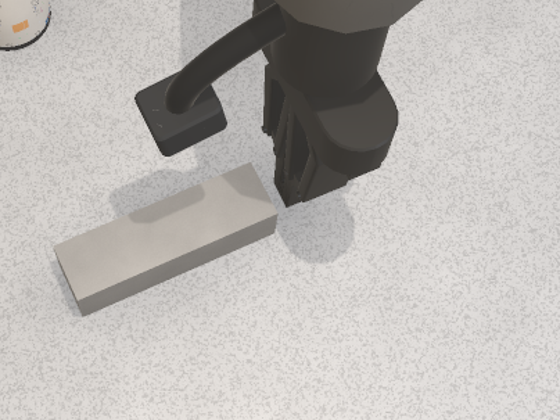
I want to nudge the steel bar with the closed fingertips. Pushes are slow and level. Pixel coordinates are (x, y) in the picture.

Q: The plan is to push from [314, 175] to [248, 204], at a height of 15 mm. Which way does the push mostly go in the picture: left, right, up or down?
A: left

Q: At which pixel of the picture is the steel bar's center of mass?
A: [166, 239]

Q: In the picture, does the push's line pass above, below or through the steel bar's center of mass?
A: Through it

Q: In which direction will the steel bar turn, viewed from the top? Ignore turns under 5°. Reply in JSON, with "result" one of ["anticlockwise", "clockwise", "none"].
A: {"result": "none"}
